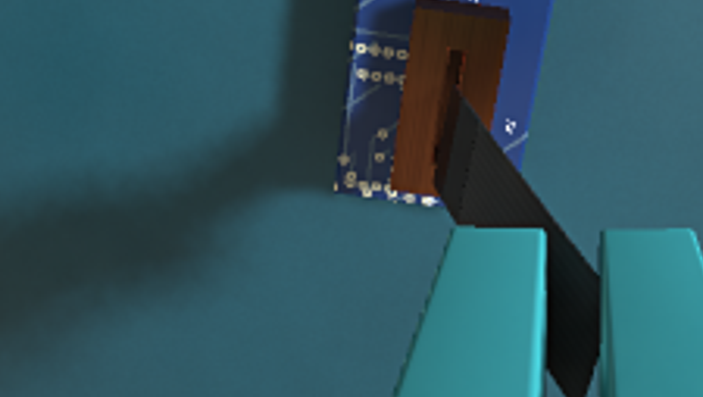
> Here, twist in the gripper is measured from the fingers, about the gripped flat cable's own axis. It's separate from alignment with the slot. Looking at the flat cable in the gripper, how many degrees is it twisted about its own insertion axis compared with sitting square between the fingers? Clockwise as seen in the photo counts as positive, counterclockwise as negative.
14°

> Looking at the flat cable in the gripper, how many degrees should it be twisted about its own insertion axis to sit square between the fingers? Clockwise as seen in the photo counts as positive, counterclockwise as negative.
-14°

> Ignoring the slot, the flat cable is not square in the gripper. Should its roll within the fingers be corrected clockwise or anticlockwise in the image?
Anticlockwise

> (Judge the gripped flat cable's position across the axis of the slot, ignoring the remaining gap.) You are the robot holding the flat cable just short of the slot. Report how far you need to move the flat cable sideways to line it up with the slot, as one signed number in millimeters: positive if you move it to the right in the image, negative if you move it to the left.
+0.6 mm

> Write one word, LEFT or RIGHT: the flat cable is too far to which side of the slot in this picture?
LEFT

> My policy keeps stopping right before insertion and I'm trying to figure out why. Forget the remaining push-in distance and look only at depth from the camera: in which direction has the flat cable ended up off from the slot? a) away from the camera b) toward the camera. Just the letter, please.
a

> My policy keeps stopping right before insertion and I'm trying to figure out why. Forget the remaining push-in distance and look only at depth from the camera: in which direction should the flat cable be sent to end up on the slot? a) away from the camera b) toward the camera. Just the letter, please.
b

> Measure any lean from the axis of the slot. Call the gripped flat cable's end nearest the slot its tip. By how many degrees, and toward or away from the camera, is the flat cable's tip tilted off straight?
3 degrees, toward the camera.

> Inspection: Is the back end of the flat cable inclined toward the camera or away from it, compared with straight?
The back end is inclined 3° away from the camera.

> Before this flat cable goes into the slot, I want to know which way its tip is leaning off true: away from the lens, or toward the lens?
Toward the lens

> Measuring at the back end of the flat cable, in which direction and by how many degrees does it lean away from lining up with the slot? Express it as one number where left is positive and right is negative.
-18°

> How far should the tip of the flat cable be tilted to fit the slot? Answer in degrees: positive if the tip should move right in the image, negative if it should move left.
+18°

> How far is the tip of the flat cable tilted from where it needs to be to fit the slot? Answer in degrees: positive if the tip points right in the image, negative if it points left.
-18°
